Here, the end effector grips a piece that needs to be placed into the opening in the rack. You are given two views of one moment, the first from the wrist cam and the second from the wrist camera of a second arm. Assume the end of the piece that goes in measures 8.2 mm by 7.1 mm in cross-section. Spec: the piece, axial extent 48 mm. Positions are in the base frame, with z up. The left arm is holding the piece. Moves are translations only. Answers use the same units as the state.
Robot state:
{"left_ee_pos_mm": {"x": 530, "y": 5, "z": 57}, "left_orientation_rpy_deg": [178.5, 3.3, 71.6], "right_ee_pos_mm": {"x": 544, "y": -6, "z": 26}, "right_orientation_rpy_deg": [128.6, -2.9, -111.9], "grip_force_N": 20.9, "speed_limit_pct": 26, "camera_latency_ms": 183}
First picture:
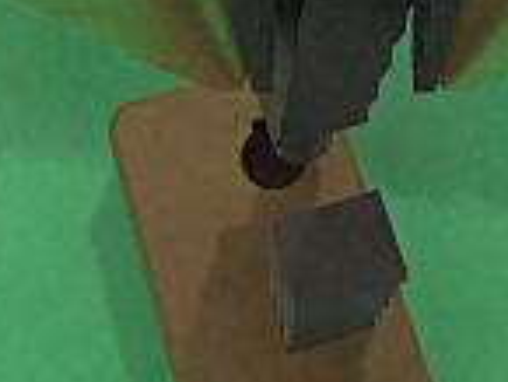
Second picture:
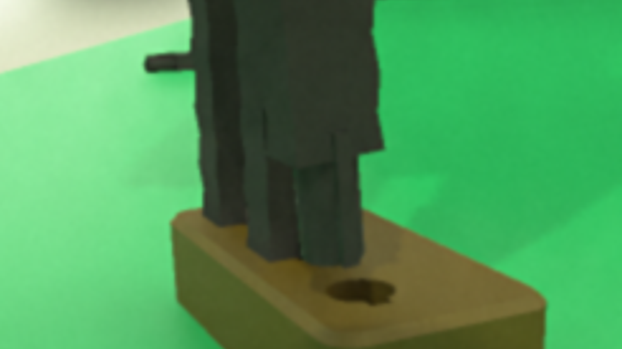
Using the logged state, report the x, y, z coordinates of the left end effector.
{"x": 530, "y": 5, "z": 57}
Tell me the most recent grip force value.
20.9 N
